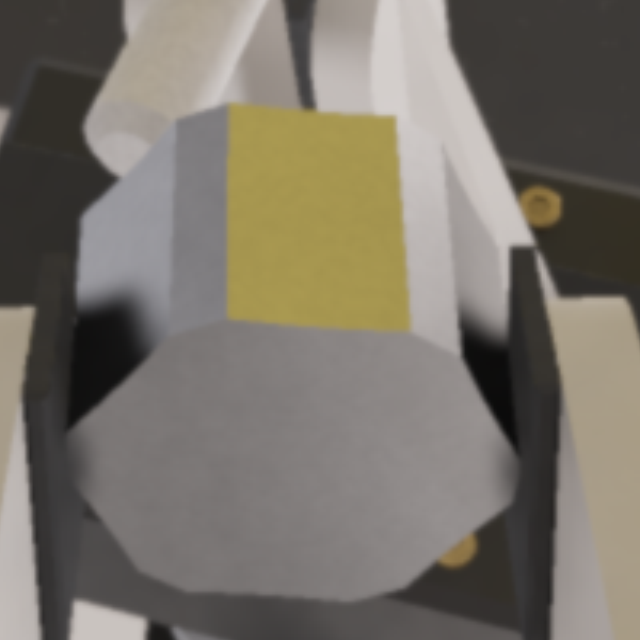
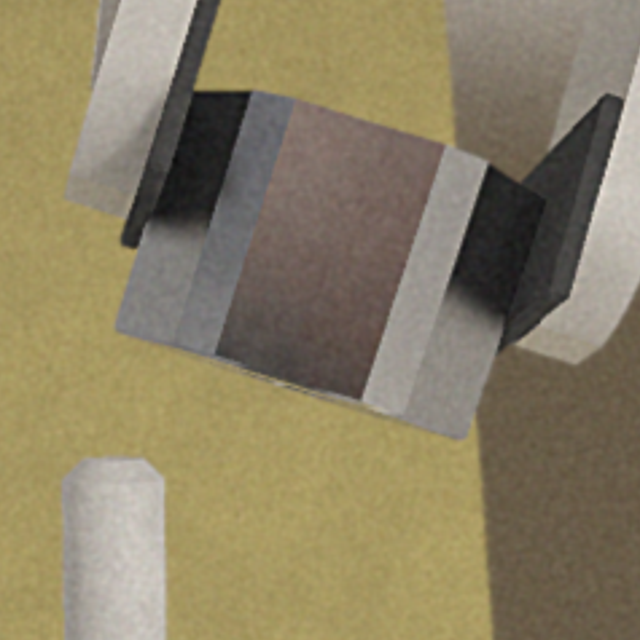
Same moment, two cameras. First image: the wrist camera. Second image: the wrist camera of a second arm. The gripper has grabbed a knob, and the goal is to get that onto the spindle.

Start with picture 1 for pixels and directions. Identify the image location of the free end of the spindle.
[129, 156]

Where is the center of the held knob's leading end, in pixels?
[288, 247]

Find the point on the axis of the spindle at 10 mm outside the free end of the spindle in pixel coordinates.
[75, 262]

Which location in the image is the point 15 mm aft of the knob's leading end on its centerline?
[291, 429]

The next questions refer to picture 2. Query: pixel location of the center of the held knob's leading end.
[288, 386]

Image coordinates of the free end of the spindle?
[113, 459]

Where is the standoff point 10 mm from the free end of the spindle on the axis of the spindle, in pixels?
[111, 321]

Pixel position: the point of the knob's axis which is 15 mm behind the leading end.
[352, 188]

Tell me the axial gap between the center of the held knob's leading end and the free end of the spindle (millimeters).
5.1 mm

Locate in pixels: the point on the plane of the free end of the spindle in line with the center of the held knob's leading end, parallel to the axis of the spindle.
[287, 456]

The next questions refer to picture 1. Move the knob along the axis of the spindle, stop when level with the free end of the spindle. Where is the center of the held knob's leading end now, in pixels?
[311, 192]

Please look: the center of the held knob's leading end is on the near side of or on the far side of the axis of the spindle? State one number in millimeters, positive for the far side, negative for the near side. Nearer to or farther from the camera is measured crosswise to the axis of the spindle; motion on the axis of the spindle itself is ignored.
-4.6

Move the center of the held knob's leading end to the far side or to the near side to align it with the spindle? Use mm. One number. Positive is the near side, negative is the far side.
-4.6

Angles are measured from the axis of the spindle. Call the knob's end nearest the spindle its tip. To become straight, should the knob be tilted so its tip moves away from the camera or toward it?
It should be tilted so its tip moves toward the camera.

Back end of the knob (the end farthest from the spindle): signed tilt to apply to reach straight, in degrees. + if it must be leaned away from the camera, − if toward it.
7.3°

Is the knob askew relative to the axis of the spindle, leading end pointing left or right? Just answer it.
left

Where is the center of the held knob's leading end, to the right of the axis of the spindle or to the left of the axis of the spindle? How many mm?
right, 12.0 mm

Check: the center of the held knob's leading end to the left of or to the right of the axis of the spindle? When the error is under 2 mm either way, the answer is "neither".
right

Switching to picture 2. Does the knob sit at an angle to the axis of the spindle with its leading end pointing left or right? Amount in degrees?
left, 18.0 degrees

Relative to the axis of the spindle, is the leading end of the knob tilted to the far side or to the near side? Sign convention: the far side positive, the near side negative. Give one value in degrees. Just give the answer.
-2.5

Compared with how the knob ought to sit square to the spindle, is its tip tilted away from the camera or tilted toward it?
Toward it
